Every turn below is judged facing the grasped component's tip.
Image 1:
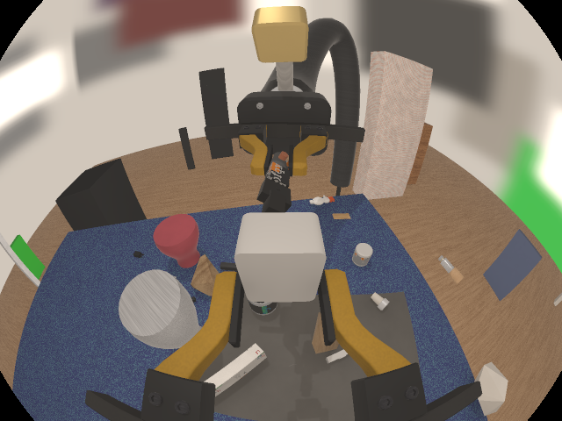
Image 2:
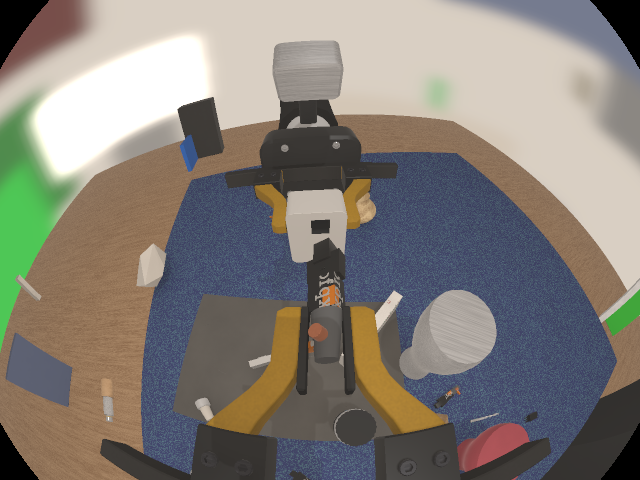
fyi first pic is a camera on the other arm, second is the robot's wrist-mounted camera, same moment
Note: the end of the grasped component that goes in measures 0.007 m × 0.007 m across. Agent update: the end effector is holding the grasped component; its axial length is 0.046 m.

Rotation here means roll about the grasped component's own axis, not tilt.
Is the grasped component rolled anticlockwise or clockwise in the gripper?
Clockwise
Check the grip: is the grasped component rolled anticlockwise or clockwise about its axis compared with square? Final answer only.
Clockwise
